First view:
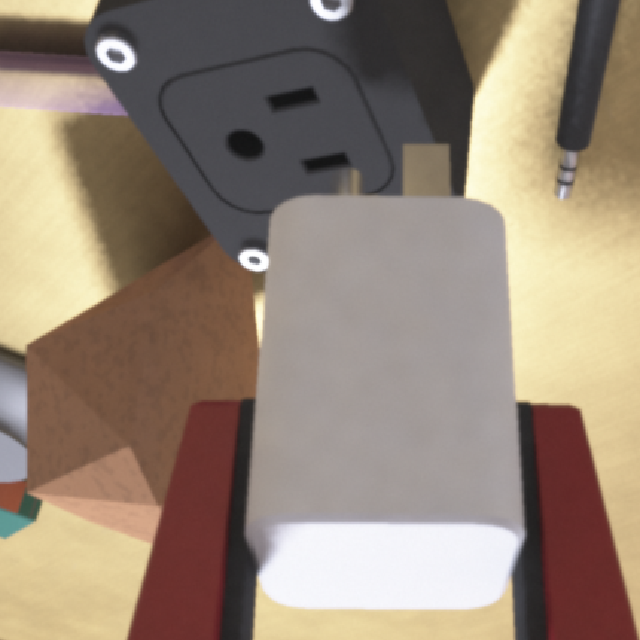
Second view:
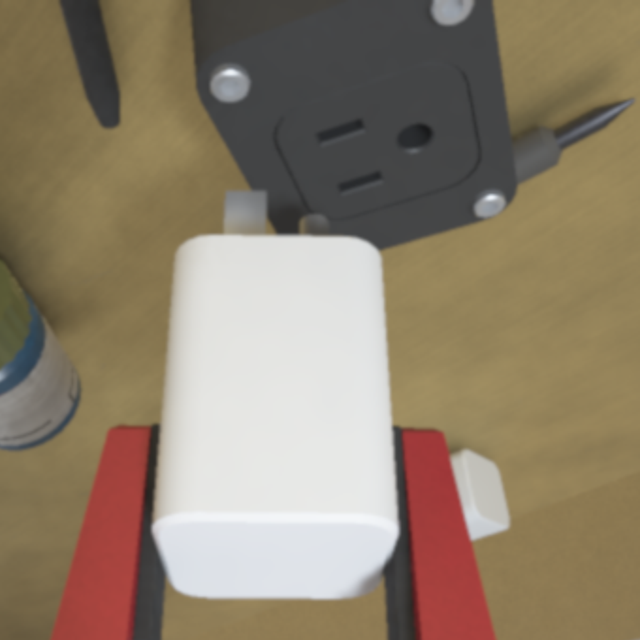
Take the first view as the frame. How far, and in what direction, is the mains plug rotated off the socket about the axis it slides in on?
20 degrees clockwise
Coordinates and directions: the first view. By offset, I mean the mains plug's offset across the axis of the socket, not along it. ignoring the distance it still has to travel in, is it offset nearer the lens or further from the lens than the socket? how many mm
nearer the lens, 7.2 mm
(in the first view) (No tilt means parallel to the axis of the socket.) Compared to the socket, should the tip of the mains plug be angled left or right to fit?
Right.
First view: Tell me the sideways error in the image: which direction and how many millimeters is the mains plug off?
Right, 16.9 mm
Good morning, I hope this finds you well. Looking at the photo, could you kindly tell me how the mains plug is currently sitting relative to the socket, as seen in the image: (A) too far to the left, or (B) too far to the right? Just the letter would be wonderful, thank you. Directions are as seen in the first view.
B
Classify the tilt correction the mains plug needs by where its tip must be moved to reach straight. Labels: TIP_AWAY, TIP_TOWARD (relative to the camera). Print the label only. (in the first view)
TIP_AWAY
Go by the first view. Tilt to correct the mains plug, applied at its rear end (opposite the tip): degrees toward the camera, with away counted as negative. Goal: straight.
2°
